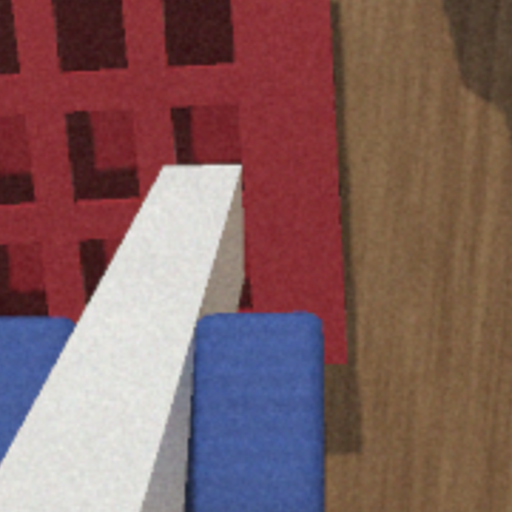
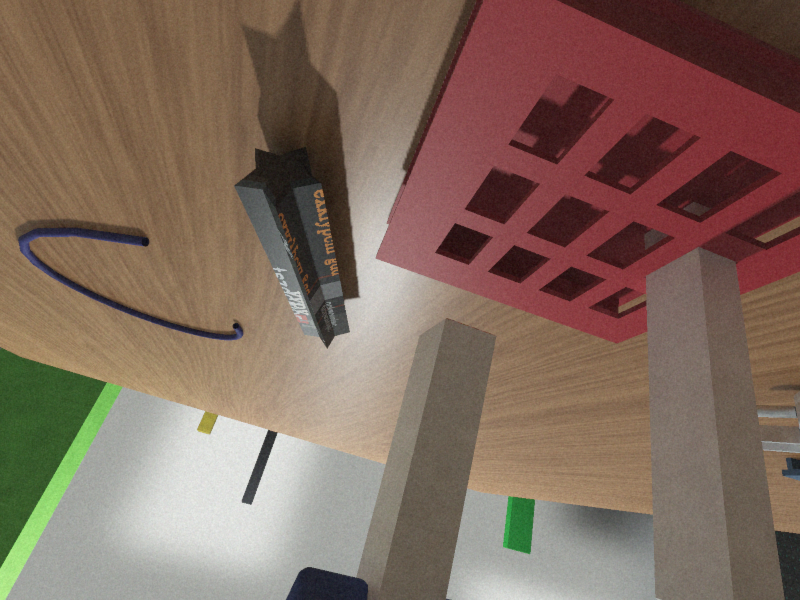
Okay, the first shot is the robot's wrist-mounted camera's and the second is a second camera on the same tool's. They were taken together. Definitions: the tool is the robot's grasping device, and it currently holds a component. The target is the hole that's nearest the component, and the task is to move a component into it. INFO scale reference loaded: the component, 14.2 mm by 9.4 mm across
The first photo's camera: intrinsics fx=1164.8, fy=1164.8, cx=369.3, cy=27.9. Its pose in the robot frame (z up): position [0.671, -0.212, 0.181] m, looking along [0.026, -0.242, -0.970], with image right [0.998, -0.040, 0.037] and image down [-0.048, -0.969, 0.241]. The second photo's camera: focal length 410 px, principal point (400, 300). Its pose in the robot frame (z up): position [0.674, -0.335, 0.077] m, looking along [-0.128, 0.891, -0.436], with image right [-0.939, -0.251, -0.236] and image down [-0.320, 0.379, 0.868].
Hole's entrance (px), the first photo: (207, 152)
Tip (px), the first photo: (204, 221)
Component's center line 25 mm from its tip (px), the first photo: (178, 296)
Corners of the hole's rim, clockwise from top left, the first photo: (170, 106), (238, 103), (244, 196), (178, 200)
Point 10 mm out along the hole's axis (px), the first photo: (201, 176)
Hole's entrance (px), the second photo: (499, 197)
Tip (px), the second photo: (455, 334)
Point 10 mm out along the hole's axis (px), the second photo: (493, 235)
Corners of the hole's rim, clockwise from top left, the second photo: (494, 165), (540, 183), (504, 224), (464, 209)
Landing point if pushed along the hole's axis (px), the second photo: (481, 200)
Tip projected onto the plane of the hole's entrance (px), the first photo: (226, 134)
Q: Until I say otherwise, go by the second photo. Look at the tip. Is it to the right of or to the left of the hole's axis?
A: Left
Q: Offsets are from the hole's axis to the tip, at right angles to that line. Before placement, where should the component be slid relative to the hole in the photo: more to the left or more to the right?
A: It should be slid more to the right.
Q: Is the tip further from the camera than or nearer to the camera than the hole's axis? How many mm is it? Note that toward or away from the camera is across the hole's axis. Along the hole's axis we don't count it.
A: 1.5 mm further
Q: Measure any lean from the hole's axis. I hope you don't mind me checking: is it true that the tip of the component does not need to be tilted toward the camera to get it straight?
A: Yes
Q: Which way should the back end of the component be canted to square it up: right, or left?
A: It should be canted right.
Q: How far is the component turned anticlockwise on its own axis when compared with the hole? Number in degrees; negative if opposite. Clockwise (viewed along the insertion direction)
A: -2
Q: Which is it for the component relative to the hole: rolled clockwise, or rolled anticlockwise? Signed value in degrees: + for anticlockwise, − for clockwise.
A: -2
